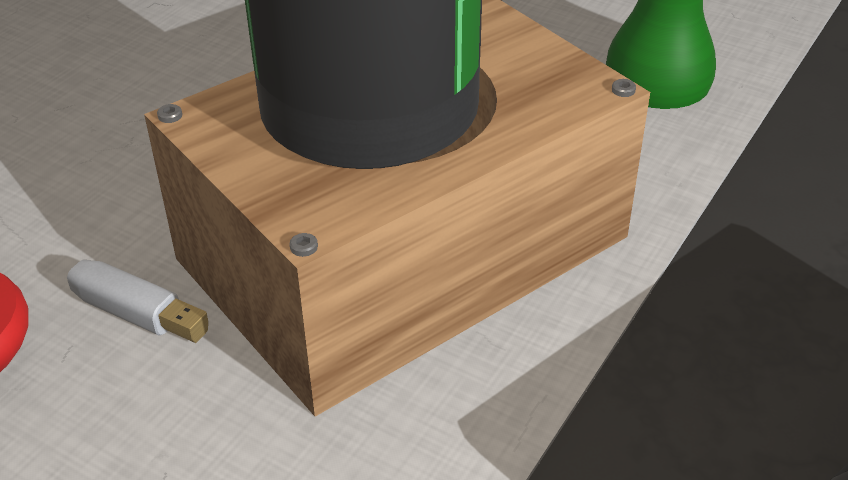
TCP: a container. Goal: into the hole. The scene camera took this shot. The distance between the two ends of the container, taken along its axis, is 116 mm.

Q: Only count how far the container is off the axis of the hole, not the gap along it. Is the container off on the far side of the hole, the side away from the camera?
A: No

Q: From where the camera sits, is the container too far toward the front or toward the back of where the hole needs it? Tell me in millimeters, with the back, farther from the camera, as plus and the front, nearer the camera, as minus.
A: -7.9 mm

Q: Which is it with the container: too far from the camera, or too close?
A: Too close to the camera, 7.9 mm.

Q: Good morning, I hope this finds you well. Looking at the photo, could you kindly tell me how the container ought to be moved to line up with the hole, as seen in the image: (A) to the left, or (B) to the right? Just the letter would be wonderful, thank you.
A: B

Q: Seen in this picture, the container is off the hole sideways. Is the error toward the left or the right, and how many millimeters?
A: Toward the left, 5.6 mm
